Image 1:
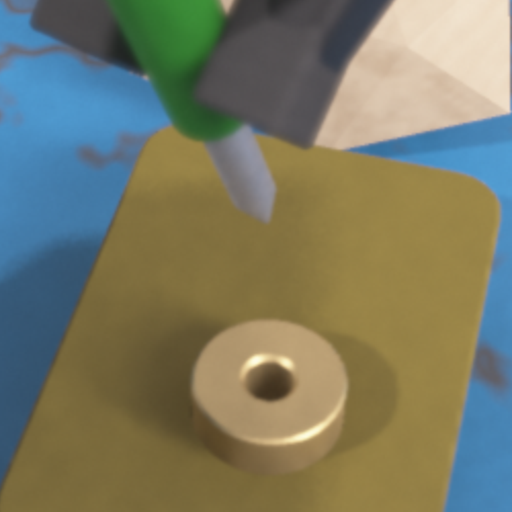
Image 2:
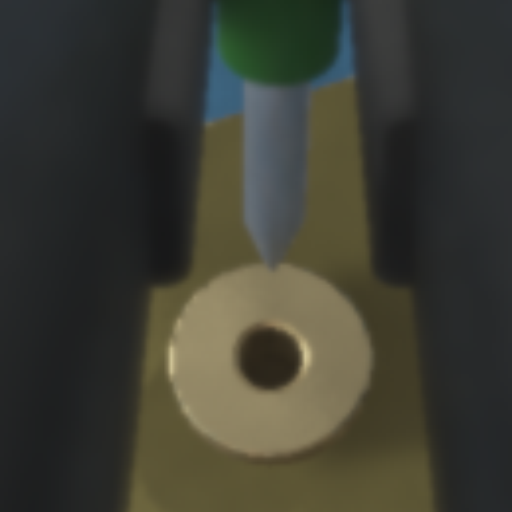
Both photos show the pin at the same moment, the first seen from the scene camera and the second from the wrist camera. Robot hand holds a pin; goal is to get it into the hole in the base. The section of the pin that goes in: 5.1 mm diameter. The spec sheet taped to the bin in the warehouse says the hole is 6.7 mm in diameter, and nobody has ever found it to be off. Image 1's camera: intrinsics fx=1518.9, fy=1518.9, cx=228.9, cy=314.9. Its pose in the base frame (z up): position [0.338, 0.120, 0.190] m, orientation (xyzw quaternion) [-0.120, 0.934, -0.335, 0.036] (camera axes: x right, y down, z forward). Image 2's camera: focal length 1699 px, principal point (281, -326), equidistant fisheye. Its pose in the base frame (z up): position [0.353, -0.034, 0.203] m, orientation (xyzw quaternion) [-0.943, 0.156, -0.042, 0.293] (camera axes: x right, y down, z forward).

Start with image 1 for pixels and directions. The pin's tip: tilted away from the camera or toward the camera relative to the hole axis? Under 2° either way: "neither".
Away

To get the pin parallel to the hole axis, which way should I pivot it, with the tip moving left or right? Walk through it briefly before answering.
Tip at (266, 220)
30 mm back along its center line: (207, 92)
If it were straight, that would be at (275, 18)
The difference has a component of 62.9 px left
At about 9.97 px/mm, that's 62.9 / 9.97 = 6.3 mm
Its back end leans asin(6.3 / 30) = 12° that way, so its tip points right
Final answer: Left

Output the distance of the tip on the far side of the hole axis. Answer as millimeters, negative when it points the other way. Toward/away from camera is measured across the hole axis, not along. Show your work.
Tip at (266, 220), hole at (269, 378)
Gap along the axis ≈ 31.8 mm
Pushed straight in, it lands at (258, 383)
Its miss has a component of 5.9 px toward the camera
Scale that way ≈ 6.01 px/mm
Offset = 5.9 / 6.01 = 1.0 mm
Final answer: -1.0

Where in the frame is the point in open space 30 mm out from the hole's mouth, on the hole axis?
(278, 225)

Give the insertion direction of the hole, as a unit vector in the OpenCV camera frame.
[-0.01, 0.63, 0.77]

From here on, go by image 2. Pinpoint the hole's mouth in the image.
(270, 357)

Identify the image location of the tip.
(272, 267)

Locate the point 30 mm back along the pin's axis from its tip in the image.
(279, 25)

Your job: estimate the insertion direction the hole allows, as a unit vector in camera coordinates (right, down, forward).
[0.01, 0.56, 0.83]

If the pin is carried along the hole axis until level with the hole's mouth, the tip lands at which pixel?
(277, 342)

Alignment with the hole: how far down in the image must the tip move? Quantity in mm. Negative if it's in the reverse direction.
1.6

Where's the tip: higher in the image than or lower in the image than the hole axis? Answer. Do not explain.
Higher
